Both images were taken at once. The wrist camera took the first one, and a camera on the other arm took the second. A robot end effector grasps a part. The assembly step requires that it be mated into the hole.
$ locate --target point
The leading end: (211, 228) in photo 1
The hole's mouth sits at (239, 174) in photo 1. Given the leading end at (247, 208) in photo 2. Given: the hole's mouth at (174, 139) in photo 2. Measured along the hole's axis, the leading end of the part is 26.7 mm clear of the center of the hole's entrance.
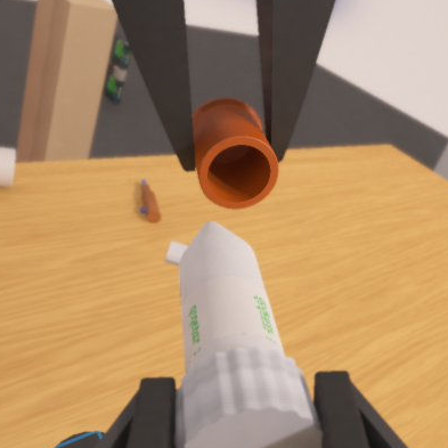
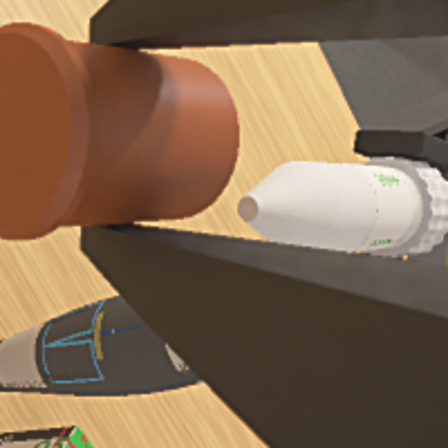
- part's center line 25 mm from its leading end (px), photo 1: (221, 284)
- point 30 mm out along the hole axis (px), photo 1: (257, 221)
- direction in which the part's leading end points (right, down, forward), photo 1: [-0.15, -0.44, 0.89]
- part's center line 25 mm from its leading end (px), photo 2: (314, 208)
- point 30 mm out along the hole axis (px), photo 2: (272, 143)
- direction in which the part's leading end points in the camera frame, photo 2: [-0.70, -0.02, -0.71]
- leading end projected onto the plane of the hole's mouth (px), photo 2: (158, 213)
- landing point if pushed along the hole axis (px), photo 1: (201, 185)
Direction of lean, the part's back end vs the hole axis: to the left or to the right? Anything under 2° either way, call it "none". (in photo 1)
none
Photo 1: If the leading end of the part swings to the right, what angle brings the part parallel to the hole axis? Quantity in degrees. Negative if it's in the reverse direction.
-1
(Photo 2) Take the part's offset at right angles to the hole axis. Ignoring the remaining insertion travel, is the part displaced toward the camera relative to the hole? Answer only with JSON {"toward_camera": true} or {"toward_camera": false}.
{"toward_camera": false}
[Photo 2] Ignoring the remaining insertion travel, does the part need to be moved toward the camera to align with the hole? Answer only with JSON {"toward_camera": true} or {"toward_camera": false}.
{"toward_camera": true}
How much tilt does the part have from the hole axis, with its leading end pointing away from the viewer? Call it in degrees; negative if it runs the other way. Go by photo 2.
0
